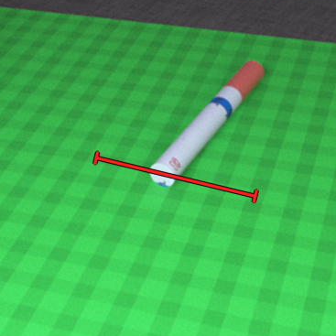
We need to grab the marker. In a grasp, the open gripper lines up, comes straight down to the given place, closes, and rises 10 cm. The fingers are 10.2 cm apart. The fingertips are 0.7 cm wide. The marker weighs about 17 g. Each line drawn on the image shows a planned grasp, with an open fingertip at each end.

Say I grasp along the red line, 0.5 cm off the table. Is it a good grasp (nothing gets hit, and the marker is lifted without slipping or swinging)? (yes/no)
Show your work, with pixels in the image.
Open fingertips: (96, 157) and (255, 196)
Way in: clear.
The fingers overlap it by 1.1 cm from their tips.
Width at the pads: 1.5 cm
Once gripped, the pads press on it head-on.
Weight: about 17 g
Center of mass: (212, 117), 6.5 cm horizontally from the middle of where it's gripped
The pads can hold that.
Answer: yes
